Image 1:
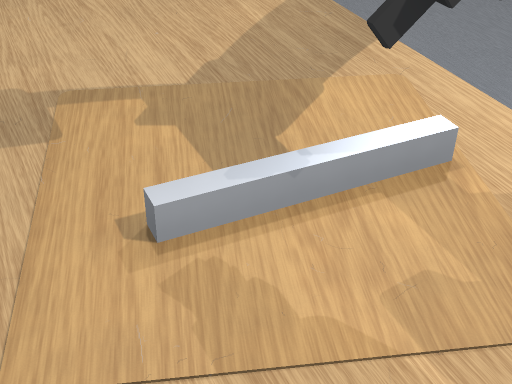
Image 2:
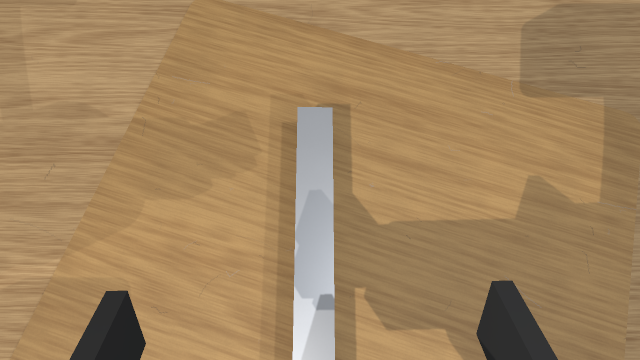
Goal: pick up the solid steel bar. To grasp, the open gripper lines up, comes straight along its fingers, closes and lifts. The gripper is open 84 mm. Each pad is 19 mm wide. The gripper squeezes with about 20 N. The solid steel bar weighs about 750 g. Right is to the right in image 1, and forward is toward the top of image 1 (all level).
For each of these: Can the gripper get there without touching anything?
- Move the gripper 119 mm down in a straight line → No
